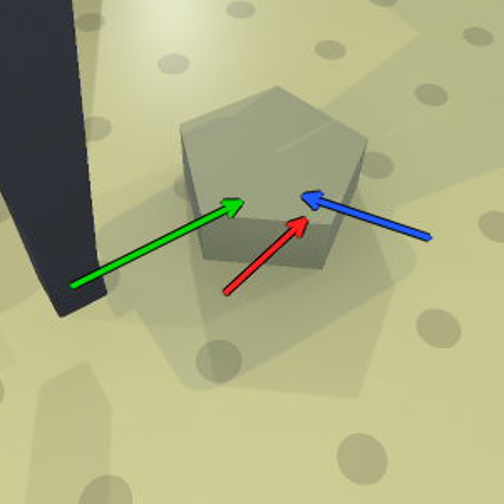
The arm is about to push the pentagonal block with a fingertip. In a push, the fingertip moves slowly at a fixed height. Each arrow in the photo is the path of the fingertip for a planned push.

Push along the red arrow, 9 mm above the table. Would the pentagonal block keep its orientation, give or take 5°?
No
